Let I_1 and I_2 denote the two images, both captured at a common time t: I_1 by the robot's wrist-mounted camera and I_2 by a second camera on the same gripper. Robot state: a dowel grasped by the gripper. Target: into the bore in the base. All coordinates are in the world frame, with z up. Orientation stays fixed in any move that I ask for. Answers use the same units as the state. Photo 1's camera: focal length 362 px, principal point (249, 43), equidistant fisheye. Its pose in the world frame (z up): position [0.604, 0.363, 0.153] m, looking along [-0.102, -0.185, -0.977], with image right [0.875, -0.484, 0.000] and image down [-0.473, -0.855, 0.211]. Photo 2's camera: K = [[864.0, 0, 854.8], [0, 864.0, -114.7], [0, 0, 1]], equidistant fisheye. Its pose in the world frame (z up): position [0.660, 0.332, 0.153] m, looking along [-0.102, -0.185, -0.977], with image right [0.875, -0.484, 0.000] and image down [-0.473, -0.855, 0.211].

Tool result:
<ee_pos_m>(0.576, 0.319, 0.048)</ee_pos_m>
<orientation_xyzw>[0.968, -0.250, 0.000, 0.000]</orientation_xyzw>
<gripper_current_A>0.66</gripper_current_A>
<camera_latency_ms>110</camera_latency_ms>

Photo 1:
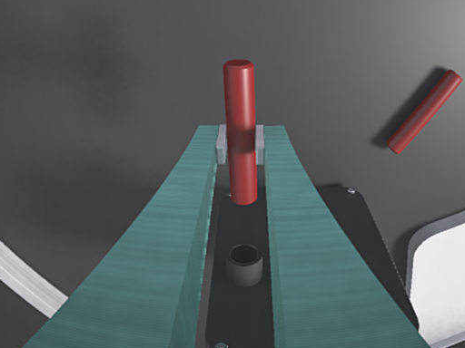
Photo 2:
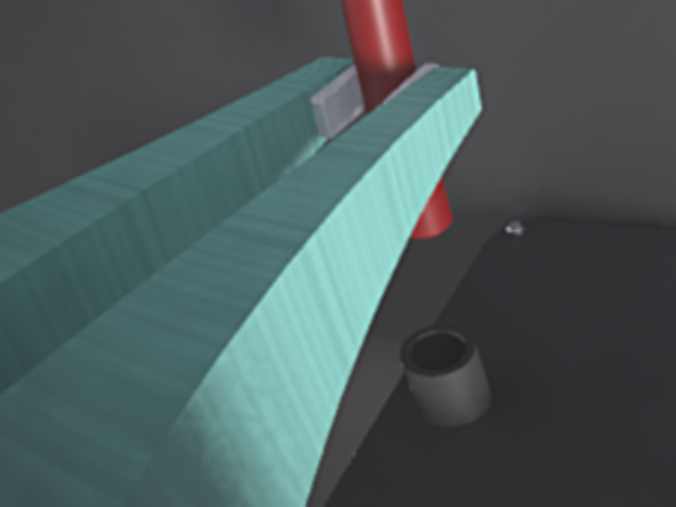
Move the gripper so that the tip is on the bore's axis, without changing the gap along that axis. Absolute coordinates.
(0.576, 0.319, 0.055)

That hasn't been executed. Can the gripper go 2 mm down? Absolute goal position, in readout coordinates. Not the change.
(0.576, 0.319, 0.046)
